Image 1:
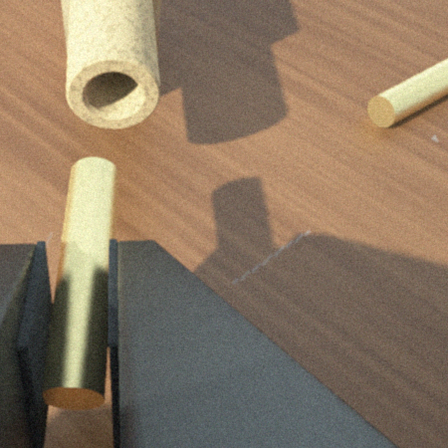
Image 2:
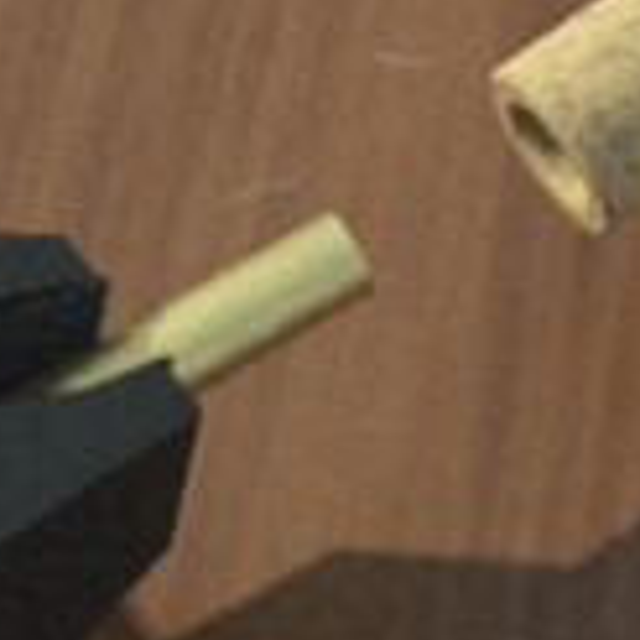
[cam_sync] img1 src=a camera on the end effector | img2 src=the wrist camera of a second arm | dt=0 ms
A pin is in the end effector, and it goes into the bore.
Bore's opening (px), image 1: (113, 96)
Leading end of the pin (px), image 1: (95, 174)
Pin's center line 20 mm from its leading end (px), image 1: (83, 291)
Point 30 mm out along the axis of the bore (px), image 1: (117, 252)
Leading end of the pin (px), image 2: (350, 253)
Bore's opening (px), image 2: (547, 156)
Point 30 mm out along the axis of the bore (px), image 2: (223, 386)
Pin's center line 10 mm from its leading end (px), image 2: (234, 320)
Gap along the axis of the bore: 17 mm
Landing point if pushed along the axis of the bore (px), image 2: (524, 130)
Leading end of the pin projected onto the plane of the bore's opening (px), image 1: (95, 96)
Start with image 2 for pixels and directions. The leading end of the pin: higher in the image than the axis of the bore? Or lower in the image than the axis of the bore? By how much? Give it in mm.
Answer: 3 mm higher
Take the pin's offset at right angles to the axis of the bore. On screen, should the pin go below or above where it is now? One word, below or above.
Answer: below
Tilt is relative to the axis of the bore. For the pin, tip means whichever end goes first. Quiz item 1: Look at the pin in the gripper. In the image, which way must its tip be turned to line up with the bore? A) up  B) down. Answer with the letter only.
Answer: A
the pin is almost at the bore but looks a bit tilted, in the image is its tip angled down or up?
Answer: its tip is angled down.
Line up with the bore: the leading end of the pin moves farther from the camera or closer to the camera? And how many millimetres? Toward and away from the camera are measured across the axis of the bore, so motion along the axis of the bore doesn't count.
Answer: 1 mm closer
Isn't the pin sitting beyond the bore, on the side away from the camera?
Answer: Yes
